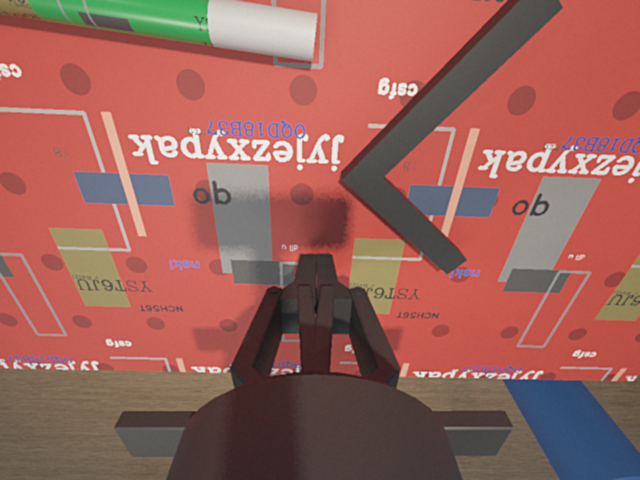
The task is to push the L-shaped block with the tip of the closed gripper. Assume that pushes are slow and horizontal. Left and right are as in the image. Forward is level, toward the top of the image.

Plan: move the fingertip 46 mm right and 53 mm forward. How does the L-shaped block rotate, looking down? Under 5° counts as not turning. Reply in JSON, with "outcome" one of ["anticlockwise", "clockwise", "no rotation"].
{"outcome": "no rotation"}

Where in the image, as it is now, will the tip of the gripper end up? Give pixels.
(406, 186)
